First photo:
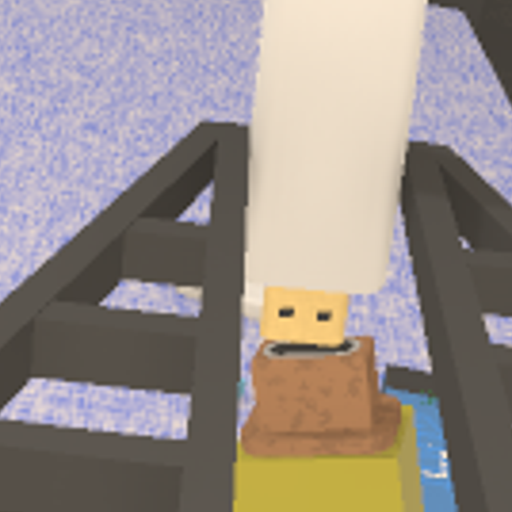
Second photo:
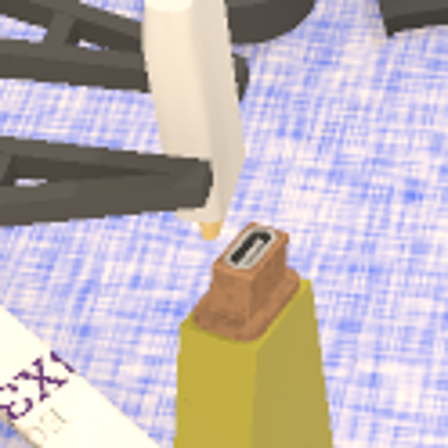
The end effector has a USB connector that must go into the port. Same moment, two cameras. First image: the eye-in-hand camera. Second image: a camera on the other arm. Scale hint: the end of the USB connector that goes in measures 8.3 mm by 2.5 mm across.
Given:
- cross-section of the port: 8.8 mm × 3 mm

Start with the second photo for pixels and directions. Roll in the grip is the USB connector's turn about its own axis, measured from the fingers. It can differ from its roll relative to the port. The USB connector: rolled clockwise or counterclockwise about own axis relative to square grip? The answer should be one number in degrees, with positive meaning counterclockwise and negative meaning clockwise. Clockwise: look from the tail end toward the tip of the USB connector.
0
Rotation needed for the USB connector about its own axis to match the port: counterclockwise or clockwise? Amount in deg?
Clockwise, 12°
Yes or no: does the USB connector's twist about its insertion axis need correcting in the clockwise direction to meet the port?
Yes
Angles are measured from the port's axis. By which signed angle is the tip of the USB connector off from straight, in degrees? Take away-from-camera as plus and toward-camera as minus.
+13°
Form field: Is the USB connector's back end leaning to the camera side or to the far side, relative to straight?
The back end leans 13° to the camera side.
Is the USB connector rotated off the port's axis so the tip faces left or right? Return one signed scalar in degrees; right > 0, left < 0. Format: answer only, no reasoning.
+8
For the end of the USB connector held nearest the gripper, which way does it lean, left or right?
left
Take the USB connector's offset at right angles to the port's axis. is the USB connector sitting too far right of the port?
no
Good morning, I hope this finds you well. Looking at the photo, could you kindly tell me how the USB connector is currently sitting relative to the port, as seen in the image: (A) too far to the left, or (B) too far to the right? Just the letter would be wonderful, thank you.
A
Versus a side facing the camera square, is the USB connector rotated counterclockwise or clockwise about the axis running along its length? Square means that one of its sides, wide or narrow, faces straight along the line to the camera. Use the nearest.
Clockwise
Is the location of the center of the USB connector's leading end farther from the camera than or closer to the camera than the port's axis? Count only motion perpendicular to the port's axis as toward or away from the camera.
Farther
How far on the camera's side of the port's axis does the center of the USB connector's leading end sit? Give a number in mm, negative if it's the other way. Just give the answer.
-1.9
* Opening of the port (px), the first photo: (311, 347)
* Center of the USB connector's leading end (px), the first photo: (300, 338)
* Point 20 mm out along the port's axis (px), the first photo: (286, 161)
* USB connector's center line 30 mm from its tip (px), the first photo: (339, 45)
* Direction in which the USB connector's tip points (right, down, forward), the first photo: [-0.08, 0.96, 0.28]
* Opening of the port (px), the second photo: (250, 247)
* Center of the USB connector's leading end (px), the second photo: (216, 218)
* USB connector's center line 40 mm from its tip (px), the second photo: (181, 7)
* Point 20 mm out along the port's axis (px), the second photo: (258, 129)
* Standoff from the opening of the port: 3.4 mm
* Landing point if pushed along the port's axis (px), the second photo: (215, 238)
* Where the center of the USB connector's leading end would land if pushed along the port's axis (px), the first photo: (305, 369)
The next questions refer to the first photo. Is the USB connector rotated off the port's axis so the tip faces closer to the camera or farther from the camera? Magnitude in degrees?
Farther, 5°
